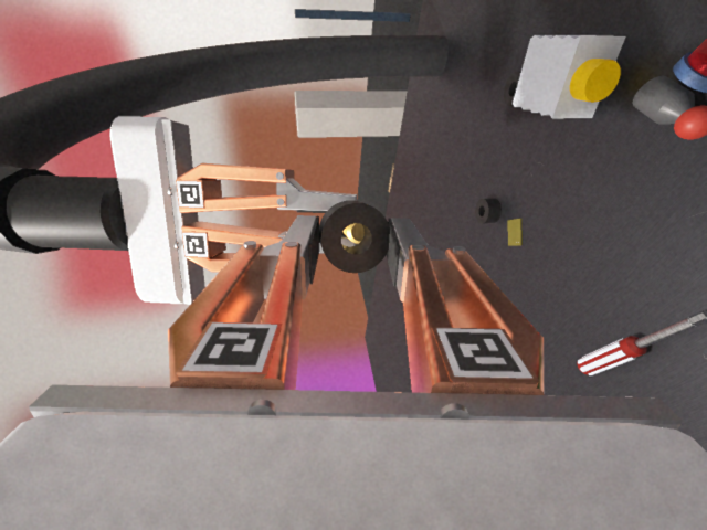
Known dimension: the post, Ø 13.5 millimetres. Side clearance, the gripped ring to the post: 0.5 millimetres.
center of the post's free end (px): (359, 232)
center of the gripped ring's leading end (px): (350, 232)
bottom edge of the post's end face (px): (359, 241)
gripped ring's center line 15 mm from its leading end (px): (355, 238)
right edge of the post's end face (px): (368, 231)
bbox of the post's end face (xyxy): [350, 223, 368, 241]
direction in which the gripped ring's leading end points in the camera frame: [-0.16, -0.28, 0.95]
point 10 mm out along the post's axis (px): (363, 235)
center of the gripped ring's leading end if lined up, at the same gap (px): (362, 234)
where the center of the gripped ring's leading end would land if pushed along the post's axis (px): (348, 230)
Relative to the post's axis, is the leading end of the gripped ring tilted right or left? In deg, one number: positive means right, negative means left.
0
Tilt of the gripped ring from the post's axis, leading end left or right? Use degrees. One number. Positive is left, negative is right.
0
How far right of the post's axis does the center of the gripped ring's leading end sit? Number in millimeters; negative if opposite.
-6
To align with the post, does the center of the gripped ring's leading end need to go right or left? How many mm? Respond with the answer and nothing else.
right, 6 mm
